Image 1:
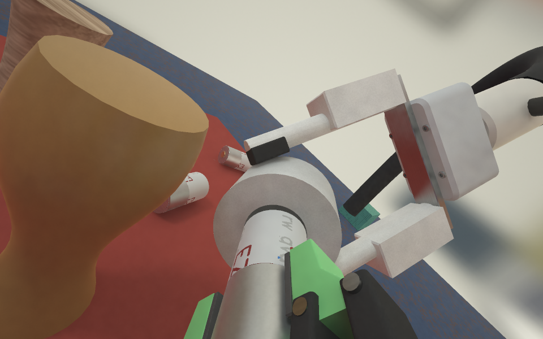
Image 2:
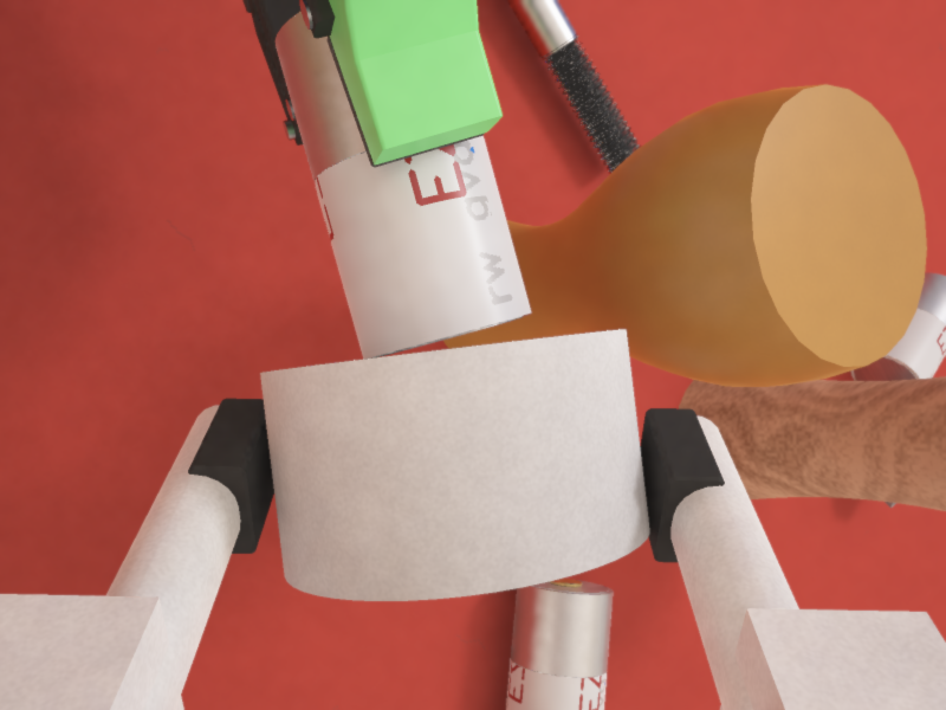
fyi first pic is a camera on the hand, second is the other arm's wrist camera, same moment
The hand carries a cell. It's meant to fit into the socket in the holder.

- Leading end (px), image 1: (274, 236)
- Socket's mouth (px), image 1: (274, 234)
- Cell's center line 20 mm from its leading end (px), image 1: (271, 266)
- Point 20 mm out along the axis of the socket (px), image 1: (267, 258)
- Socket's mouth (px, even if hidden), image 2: (449, 350)
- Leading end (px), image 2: (448, 337)
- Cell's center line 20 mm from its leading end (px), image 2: (420, 235)
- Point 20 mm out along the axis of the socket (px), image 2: (436, 246)
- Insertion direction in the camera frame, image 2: [0.12, 0.99, 0.00]
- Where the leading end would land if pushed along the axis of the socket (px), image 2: (449, 350)
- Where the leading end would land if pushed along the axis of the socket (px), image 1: (275, 233)

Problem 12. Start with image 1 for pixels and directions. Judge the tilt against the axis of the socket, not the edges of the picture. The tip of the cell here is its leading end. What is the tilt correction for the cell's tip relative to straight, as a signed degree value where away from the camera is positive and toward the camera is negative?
+6°

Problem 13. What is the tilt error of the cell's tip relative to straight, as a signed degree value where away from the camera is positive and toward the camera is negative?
-6°

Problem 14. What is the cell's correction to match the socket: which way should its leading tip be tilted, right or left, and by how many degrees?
Right, 7 degrees

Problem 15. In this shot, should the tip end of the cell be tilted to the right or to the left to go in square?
It should be tilted to the right.

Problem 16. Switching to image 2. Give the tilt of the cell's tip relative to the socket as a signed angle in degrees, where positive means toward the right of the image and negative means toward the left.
+9°
